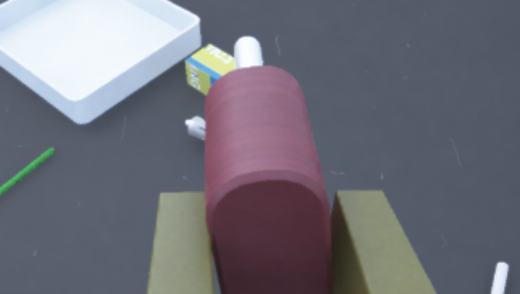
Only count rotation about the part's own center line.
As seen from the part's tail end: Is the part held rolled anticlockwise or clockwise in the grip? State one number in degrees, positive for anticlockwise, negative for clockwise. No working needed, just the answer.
10
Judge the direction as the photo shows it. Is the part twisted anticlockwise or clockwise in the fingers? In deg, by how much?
anticlockwise, 10°
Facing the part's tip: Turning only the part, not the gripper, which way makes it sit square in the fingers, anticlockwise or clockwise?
anticlockwise
